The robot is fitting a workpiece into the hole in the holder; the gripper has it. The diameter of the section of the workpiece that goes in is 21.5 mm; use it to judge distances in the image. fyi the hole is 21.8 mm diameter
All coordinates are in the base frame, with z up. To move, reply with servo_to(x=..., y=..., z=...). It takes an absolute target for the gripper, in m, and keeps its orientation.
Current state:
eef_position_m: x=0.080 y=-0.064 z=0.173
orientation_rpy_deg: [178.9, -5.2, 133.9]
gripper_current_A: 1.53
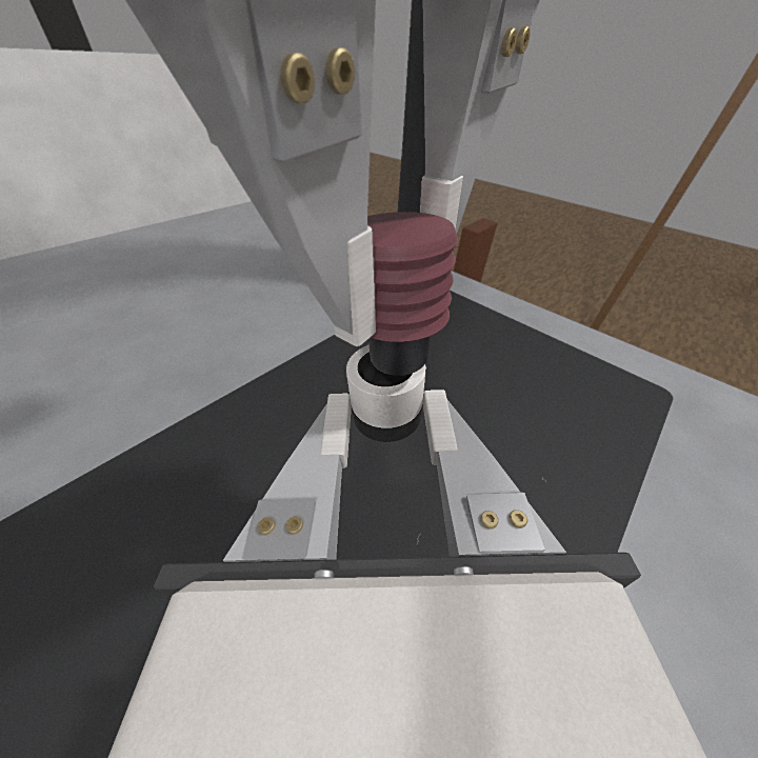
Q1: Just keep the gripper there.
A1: servo_to(x=0.080, y=-0.064, z=0.173)
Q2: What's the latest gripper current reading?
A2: 1.53 A
